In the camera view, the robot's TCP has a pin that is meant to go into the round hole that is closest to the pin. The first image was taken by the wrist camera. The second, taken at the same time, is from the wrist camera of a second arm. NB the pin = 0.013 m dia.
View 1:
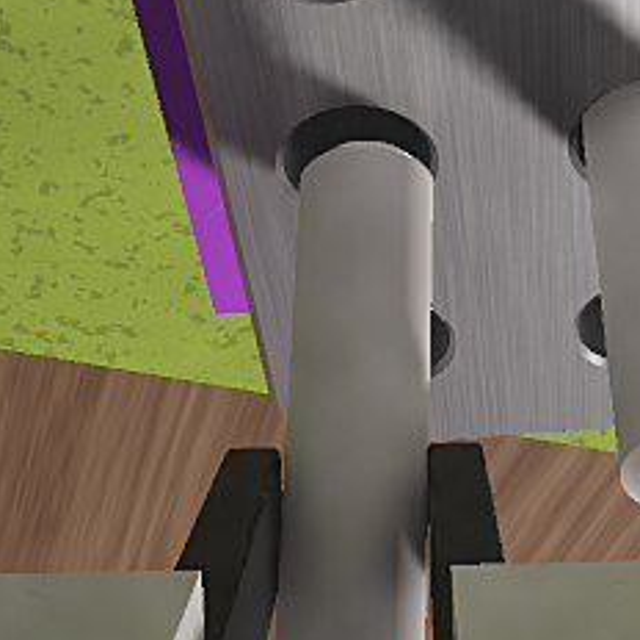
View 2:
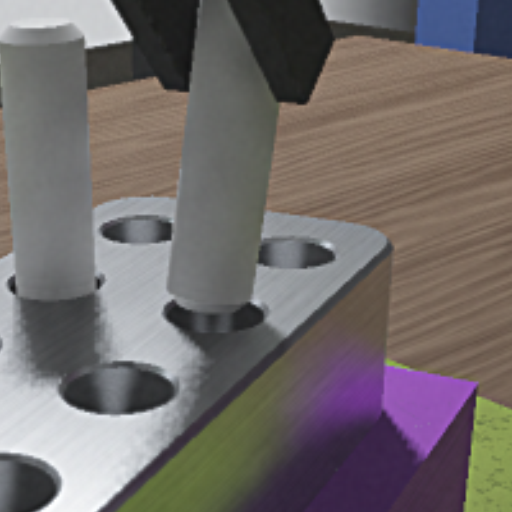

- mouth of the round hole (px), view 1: (356, 165)
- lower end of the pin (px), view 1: (367, 167)
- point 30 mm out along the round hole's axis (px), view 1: (357, 410)
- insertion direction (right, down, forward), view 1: [0.03, -0.81, 0.59]
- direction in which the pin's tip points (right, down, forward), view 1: [0.06, -0.90, 0.44]
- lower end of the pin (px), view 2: (207, 305)
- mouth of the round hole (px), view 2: (215, 311)
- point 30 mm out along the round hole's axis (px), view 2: (215, 111)
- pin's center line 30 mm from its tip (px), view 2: (234, 101)
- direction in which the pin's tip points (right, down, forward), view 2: [-0.10, 0.94, 0.33]
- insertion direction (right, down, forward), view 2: [0.04, 0.90, 0.44]
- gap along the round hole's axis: 1 mm
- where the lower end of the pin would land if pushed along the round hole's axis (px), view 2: (207, 311)
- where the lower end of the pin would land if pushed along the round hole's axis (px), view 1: (367, 159)
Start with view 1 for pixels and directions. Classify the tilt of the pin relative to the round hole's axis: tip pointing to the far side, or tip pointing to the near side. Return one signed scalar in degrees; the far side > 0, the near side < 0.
-10
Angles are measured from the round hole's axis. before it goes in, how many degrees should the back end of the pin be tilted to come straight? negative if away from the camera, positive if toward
+10°
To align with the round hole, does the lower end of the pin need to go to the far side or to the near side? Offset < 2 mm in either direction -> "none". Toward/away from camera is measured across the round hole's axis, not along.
none
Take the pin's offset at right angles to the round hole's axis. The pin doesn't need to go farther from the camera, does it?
Yes, it does.
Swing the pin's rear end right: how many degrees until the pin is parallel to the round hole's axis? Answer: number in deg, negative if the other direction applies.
+2
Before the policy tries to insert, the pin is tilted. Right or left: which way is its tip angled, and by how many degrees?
Right, 2 degrees
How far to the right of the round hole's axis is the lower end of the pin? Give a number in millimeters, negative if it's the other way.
+1
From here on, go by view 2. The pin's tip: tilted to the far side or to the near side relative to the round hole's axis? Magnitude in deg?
near side, 8°
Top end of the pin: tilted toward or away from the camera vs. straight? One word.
away
